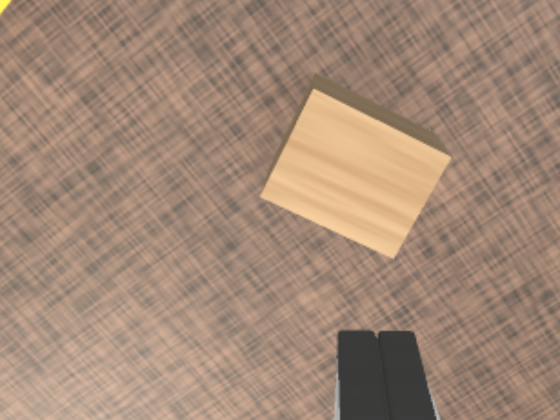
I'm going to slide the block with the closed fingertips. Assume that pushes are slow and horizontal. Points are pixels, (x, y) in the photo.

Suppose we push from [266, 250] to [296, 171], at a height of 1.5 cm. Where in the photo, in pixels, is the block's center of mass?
[352, 162]

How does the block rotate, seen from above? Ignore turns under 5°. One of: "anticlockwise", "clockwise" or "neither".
clockwise
